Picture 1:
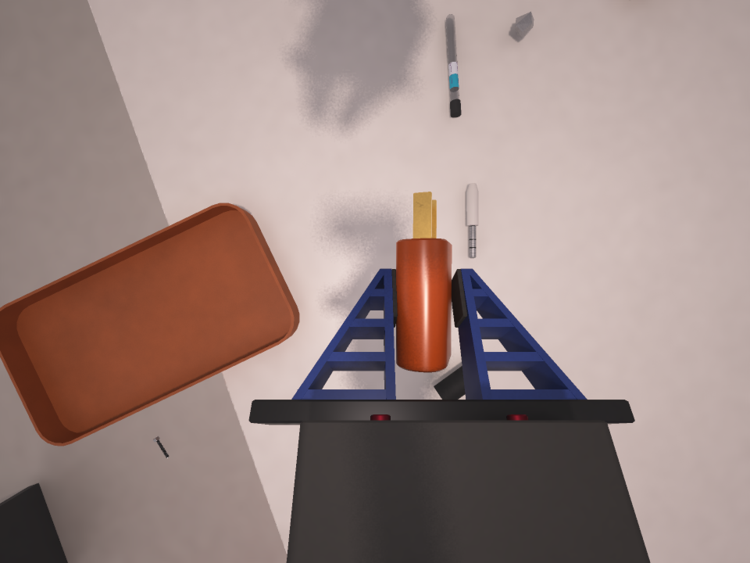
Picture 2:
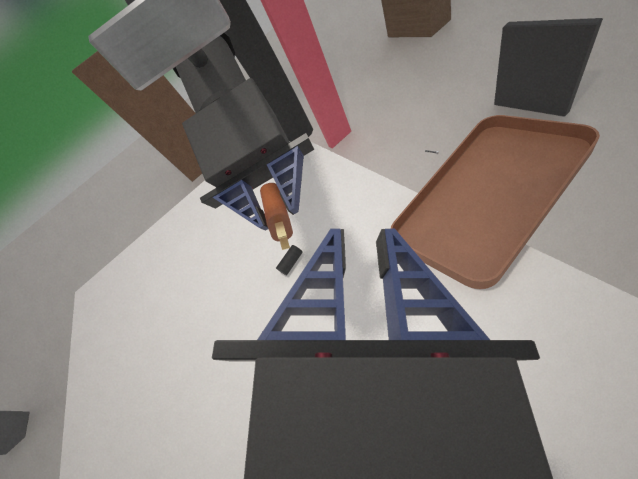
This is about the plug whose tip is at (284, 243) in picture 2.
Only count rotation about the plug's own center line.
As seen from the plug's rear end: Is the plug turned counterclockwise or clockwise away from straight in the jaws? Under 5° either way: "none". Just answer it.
Counterclockwise
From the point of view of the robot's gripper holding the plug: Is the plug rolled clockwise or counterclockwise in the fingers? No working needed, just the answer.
Counterclockwise
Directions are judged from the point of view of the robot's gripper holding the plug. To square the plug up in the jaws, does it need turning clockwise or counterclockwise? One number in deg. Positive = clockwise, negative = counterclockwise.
19
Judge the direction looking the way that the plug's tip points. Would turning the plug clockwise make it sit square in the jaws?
Yes
